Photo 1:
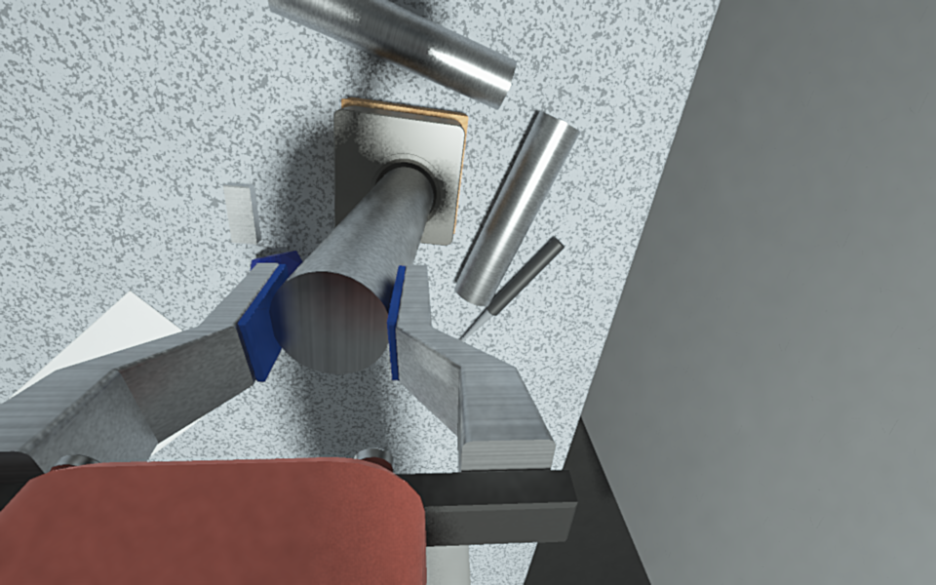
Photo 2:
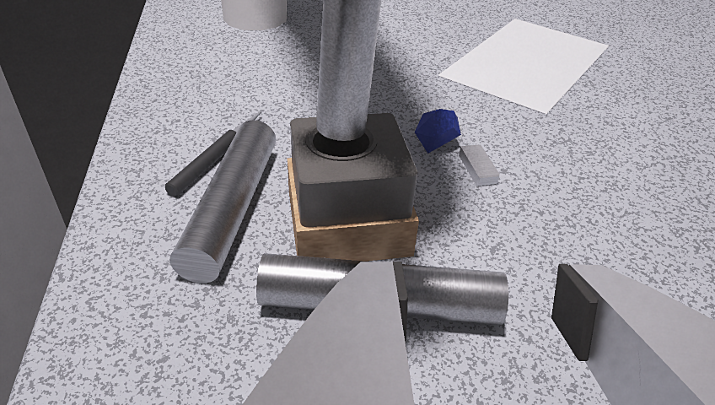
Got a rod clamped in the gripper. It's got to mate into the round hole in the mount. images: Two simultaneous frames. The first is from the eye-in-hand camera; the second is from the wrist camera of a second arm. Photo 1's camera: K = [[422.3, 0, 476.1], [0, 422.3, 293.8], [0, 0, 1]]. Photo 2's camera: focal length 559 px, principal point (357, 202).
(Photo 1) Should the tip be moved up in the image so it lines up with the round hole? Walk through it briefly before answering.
Tip at (405, 195), round hole at (405, 194)
Gap along the axis ≈ 8.5 mm
Pushed straight in, it lands at (407, 191)
Its miss has a component of 3.1 px up in the image
Scale that way ≈ 1.95 px/mm
Offset = 3.1 / 1.95 = 1.6 mm
Answer: No
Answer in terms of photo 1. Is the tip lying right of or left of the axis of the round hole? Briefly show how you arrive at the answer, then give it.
Tip at (405, 195), round hole at (405, 194)
Gap along the axis ≈ 8.5 mm
Pushed straight in, it lands at (407, 191)
Its miss has a component of 1.7 px right
Scale that way ≈ 1.96 px/mm
Offset = 1.7 / 1.96 = 0.9 mm
Answer: Right
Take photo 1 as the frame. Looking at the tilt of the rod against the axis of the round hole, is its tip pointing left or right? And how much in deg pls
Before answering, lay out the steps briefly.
Tip at (405, 195)
50 mm back along its center line: (388, 225)
If it were straight, that would be at (395, 226)
The difference has a component of 7.6 px left
At about 2.59 px/mm, that's 7.6 / 2.59 = 2.9 mm
Its tail end leans asin(2.9 / 50) = 3° that way, so its tip points right
Answer: Right, 3°
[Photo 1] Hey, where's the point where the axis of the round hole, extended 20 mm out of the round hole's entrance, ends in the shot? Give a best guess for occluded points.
(402, 204)
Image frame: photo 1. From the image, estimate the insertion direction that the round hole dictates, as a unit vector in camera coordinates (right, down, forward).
[-0.07, -0.45, 0.89]
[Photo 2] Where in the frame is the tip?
(341, 126)
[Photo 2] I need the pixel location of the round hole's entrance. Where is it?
(341, 138)
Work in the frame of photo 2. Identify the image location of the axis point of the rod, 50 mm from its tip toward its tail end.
(348, 40)
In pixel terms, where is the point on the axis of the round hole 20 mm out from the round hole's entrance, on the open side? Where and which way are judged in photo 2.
(342, 107)
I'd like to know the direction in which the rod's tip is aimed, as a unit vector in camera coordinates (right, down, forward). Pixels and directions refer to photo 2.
[-0.10, 0.77, 0.63]
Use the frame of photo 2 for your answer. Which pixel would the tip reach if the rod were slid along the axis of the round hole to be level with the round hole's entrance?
(340, 139)
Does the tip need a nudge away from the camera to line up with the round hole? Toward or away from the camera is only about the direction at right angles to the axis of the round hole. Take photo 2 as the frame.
Yes
